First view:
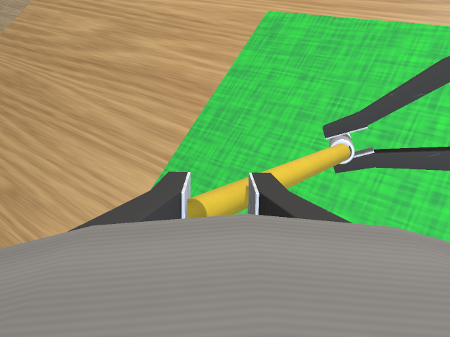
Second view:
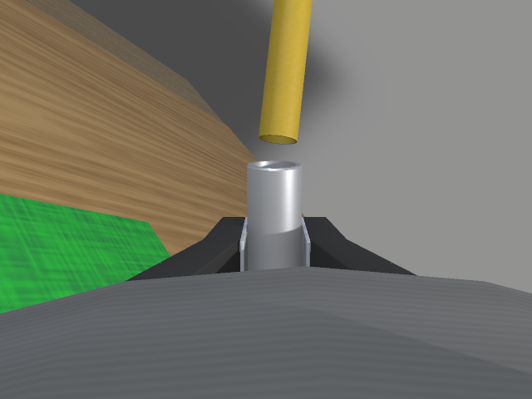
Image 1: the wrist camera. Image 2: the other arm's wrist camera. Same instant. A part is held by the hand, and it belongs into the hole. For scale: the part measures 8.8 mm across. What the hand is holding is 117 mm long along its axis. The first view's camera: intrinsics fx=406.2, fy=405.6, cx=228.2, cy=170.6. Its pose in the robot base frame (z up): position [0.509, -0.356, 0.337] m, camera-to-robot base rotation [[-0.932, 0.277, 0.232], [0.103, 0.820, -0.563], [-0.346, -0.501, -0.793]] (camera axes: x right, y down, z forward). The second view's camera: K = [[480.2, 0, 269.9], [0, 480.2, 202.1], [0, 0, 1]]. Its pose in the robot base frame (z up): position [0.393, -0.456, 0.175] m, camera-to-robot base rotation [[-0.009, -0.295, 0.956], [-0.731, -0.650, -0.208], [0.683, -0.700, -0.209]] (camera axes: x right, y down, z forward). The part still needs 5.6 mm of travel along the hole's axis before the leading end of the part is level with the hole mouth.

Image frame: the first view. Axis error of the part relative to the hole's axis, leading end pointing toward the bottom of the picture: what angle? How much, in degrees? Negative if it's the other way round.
0

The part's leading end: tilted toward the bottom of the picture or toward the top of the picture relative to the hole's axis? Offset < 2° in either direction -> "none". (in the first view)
none

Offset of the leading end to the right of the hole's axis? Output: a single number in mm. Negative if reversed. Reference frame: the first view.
-0.3

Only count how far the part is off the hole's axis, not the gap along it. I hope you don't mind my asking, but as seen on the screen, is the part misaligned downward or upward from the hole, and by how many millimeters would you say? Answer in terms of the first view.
Upward, 0.7 mm

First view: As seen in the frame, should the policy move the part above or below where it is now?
Below
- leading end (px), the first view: (341, 152)
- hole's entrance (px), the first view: (341, 152)
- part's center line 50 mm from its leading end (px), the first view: (299, 170)
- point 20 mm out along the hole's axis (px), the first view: (342, 159)
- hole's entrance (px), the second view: (274, 164)
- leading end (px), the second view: (277, 139)
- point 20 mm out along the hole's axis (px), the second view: (274, 73)
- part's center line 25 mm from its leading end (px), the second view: (289, 33)
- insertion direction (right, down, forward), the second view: [0.00, 0.97, 0.23]
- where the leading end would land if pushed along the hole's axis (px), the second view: (277, 164)
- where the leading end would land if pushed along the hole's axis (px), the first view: (341, 150)

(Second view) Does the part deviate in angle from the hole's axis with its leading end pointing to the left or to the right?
left

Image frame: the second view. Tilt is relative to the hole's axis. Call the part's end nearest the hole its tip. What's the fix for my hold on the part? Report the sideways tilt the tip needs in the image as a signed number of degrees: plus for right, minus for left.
6°

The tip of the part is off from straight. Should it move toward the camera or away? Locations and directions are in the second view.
away

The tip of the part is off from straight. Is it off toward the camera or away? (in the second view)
toward
